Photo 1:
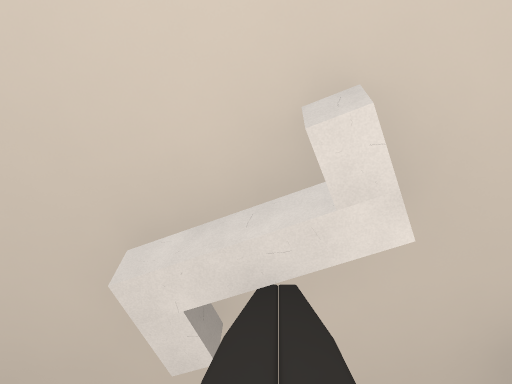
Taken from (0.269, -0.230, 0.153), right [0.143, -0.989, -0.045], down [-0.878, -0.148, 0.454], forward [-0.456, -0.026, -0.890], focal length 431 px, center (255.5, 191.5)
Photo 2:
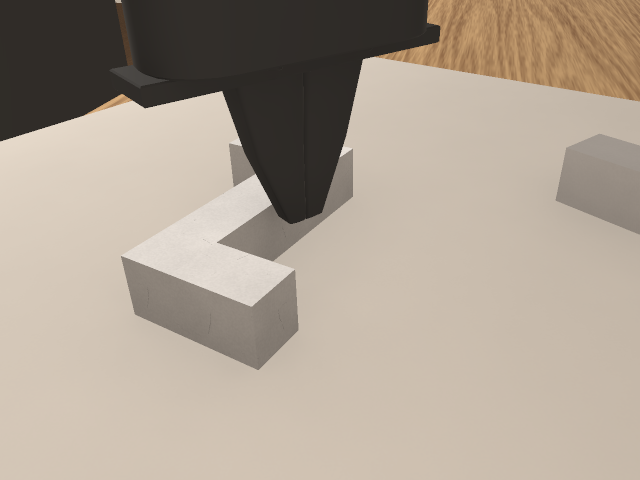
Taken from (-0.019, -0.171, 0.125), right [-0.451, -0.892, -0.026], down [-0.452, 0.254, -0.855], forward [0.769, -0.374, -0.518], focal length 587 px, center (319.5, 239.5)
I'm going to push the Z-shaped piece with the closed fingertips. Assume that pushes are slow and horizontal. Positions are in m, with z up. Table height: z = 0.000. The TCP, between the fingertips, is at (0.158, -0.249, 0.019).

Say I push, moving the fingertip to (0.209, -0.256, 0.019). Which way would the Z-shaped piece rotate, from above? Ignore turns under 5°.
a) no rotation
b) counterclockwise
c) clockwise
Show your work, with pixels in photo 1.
The push goes from (278, 292) to (322, 178).
In photo 1, it goes mostly up.
The center of mass is at (255, 246). Projected to the push's height, it's at (254, 256).
The push's line passes right of the center of mass.
Pushing up, right of the center of mass, turns it counterclockwise.
Answer: b
